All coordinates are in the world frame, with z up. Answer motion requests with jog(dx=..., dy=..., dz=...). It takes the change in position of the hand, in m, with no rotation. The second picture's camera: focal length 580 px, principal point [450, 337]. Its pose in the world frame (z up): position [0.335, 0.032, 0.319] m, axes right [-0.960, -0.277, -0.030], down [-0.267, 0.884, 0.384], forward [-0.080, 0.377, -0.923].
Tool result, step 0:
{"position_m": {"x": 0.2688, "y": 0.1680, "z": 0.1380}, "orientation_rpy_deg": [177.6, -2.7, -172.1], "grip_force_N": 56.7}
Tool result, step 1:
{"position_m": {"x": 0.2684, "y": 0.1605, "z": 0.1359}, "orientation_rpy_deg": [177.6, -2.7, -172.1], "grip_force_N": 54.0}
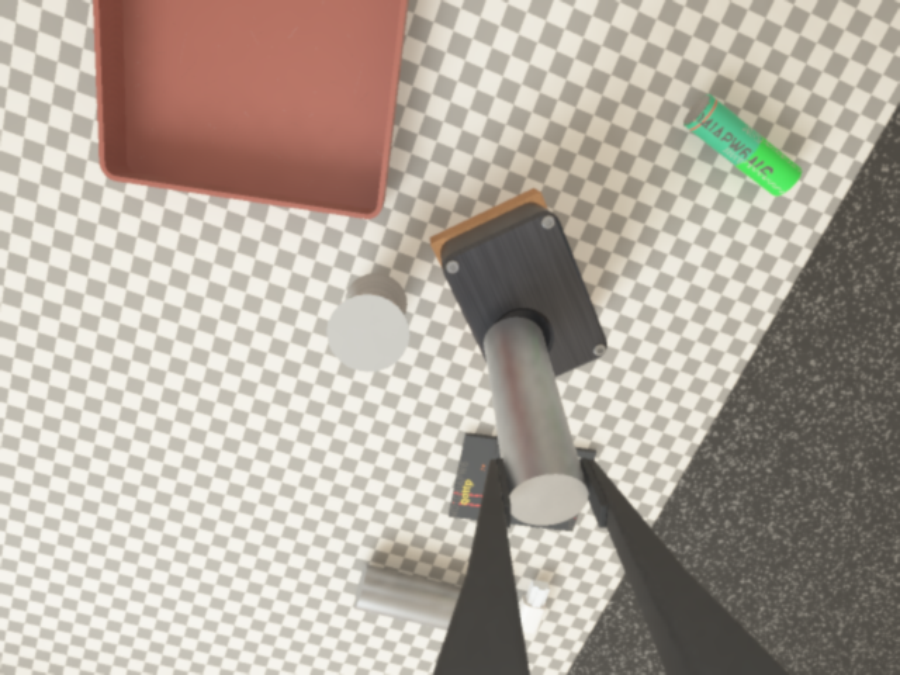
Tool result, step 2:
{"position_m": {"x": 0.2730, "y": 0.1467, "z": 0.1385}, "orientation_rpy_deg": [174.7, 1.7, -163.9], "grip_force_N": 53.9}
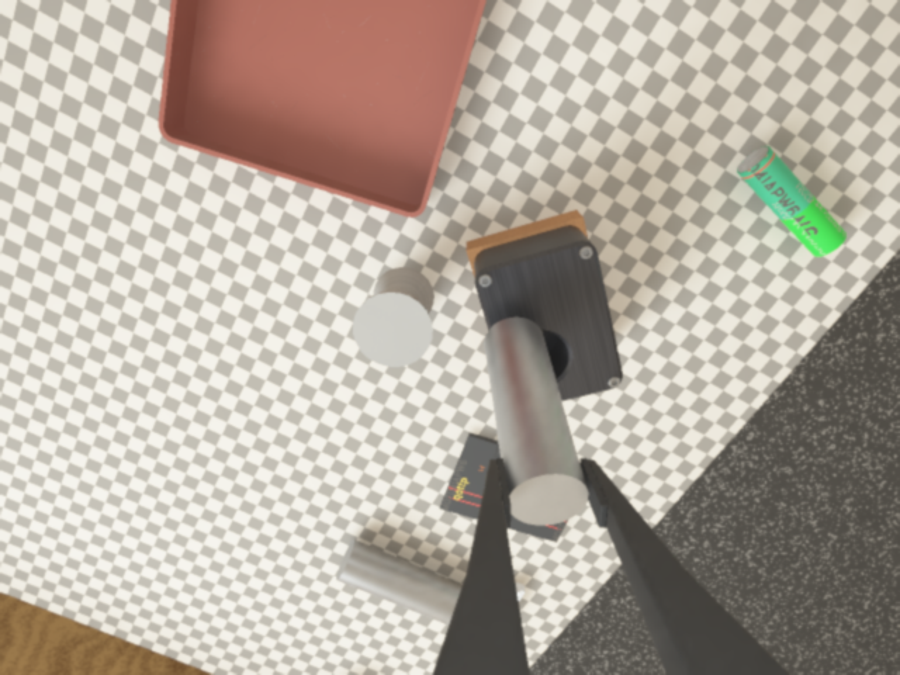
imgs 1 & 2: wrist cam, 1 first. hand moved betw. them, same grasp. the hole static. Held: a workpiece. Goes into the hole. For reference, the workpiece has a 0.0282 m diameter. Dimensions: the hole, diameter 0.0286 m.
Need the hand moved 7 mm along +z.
jog(dx=0.0000, dy=0.0000, dz=0.0070)
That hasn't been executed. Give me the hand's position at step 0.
{"x": 0.2688, "y": 0.1680, "z": 0.1380}
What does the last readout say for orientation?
[174.7, 1.7, -163.9]
